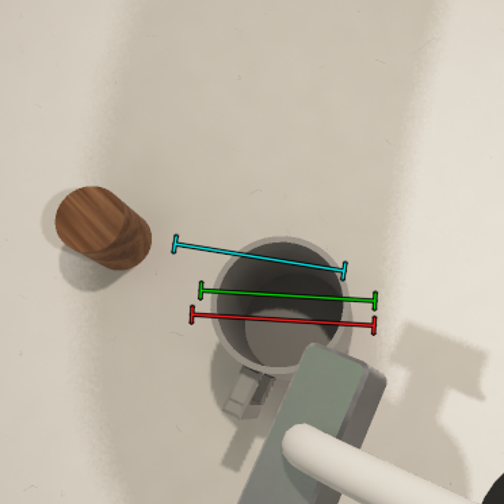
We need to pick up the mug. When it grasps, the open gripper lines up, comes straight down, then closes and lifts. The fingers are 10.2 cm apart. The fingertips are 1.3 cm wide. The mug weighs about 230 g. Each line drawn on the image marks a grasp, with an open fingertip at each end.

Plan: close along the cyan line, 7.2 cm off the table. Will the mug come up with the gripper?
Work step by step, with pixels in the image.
Open fingertips: [175, 243] and [344, 271]
Way in: a finger hits the mug at [341, 272].
Answer: No
